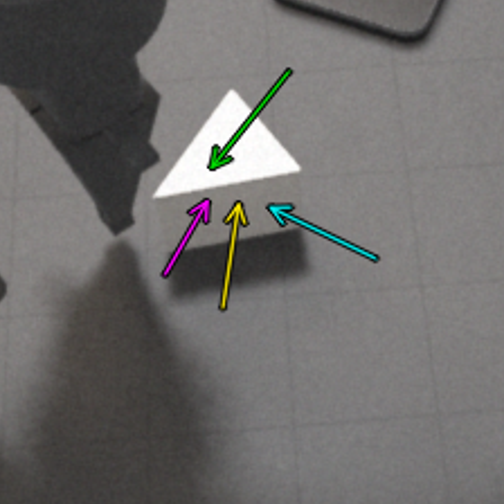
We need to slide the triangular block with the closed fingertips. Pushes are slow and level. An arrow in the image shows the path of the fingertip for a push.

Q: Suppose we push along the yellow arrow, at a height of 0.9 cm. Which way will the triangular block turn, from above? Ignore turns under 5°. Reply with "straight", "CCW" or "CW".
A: straight
